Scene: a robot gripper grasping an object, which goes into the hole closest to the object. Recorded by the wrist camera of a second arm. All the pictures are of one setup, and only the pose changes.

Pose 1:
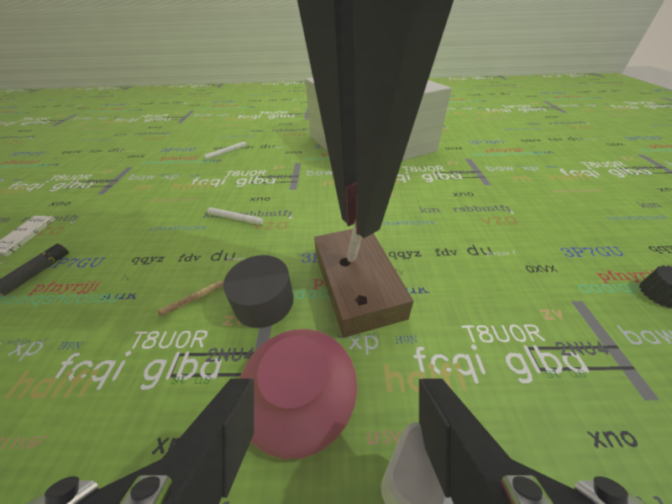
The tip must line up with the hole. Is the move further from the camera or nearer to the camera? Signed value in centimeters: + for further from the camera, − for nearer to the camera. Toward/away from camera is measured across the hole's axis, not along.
-0.17

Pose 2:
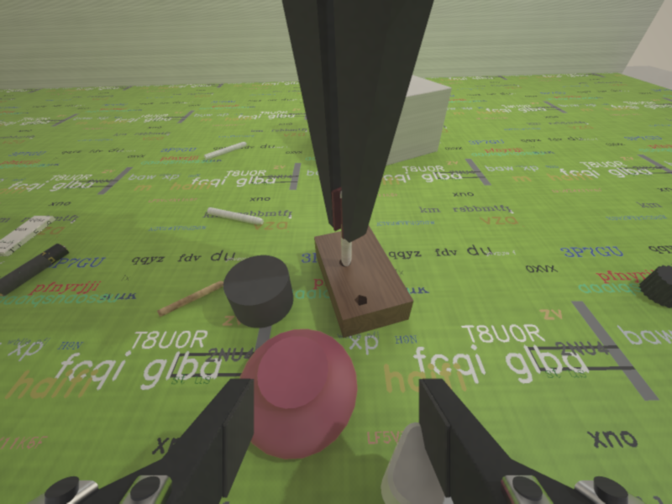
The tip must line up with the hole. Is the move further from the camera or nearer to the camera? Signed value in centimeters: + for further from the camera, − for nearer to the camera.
0.16

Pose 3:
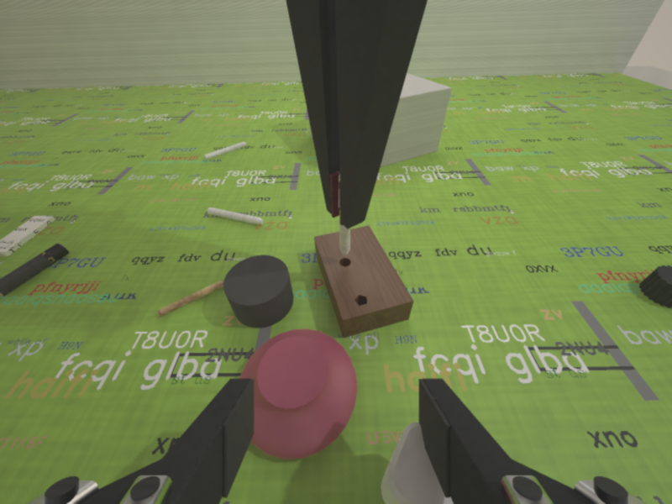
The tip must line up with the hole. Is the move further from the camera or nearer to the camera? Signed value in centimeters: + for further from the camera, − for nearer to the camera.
0.00

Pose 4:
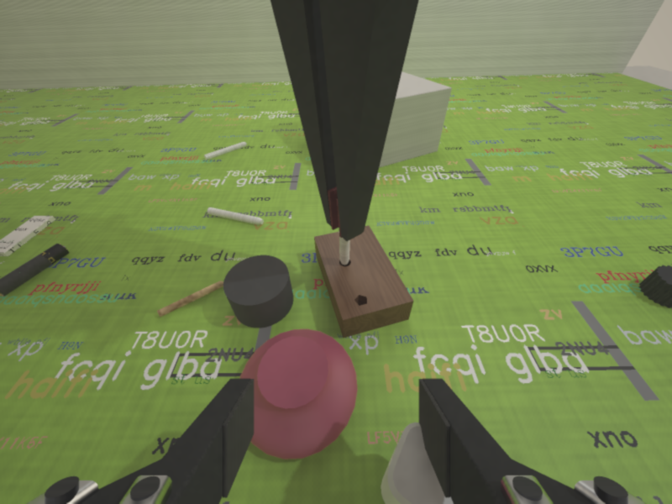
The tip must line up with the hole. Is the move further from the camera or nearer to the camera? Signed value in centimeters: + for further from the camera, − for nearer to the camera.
0.03

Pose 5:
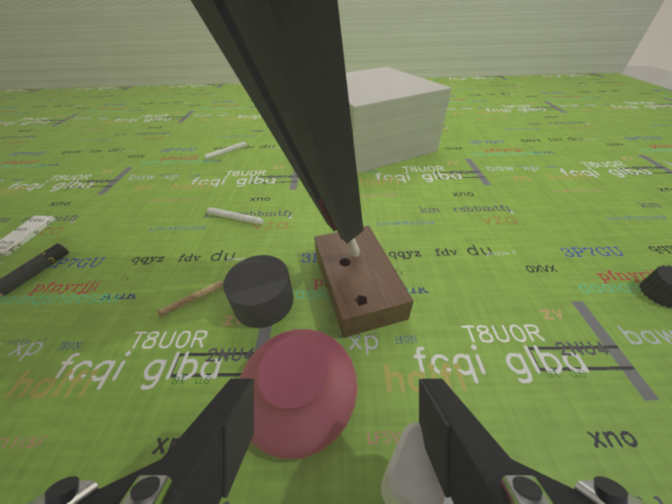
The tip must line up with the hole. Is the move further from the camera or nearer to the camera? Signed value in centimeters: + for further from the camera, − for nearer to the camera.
-0.49

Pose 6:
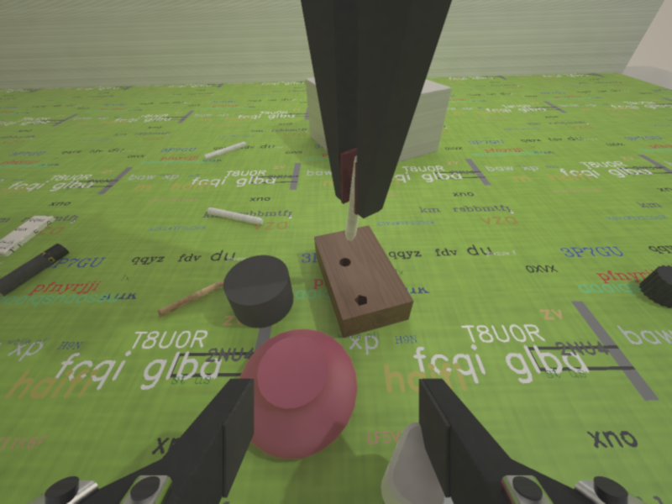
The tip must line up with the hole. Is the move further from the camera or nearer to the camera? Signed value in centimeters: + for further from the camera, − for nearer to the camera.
0.29

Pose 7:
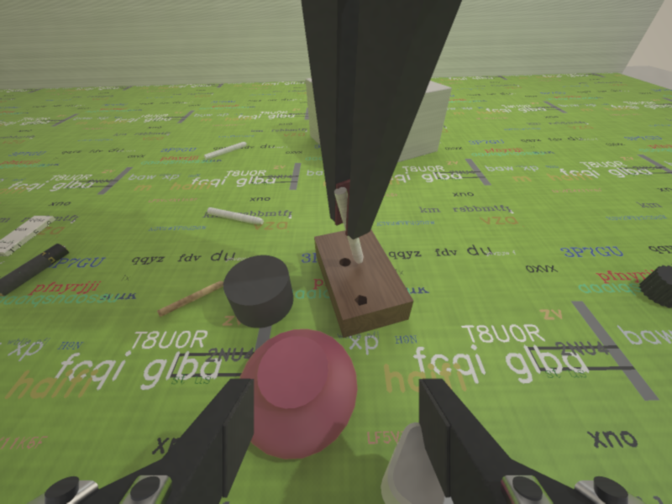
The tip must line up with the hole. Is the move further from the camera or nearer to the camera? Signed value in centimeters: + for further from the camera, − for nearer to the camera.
0.17

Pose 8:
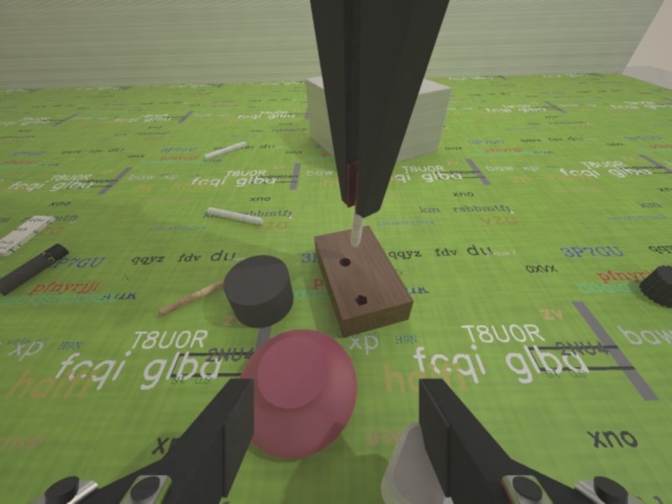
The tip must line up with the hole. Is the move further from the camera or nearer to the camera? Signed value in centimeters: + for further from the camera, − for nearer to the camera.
-0.45
